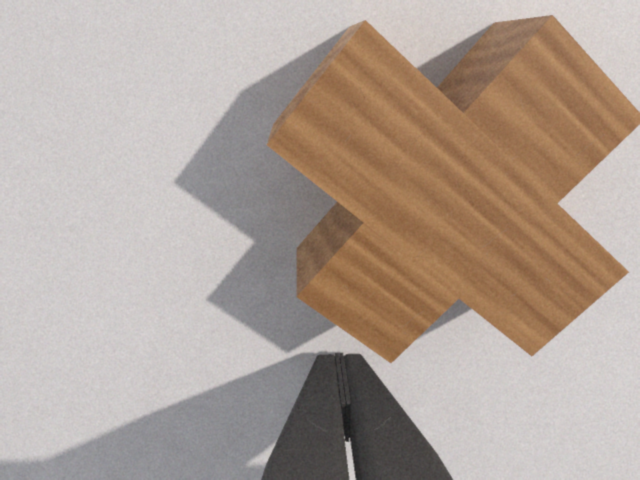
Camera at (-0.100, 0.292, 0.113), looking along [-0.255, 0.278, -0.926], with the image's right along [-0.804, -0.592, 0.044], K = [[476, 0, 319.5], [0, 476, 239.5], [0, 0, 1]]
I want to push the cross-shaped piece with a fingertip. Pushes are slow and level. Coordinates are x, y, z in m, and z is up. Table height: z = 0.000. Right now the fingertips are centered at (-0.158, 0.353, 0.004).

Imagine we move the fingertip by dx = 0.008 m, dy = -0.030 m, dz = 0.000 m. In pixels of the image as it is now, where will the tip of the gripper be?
(385, 274)

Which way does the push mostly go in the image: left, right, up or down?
up

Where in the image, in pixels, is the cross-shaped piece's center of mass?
(442, 194)

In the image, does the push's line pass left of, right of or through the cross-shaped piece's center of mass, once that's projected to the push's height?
Through it

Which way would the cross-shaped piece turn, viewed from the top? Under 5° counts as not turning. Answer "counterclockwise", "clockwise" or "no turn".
no turn
